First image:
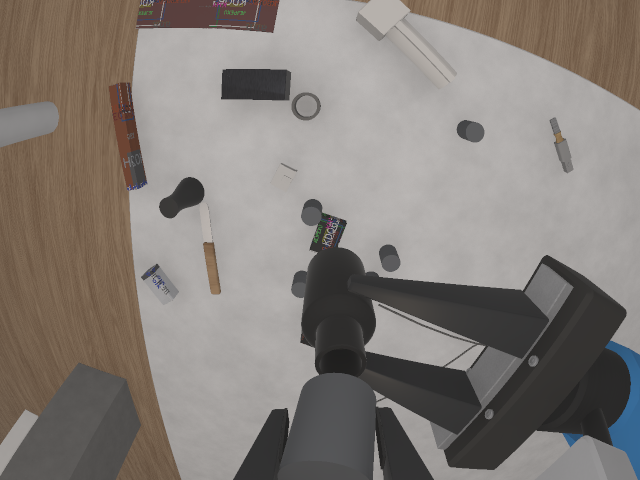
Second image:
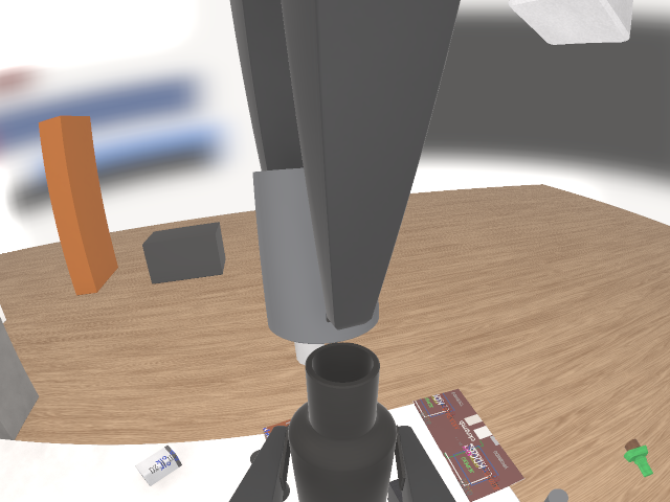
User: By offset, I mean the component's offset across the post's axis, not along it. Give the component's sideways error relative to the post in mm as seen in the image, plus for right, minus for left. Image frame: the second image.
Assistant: -4.0 mm
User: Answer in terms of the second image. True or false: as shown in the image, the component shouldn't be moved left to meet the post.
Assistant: True
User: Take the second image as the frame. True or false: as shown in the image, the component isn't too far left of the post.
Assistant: False
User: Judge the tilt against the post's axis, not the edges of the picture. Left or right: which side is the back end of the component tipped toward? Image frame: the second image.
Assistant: Left
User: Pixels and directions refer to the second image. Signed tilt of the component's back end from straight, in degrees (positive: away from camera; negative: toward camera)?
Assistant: +7.3°
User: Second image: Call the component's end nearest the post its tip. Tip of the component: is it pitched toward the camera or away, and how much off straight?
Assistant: Toward, 7.3°
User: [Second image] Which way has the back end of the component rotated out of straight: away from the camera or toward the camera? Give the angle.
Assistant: Away from the camera, 7.3°
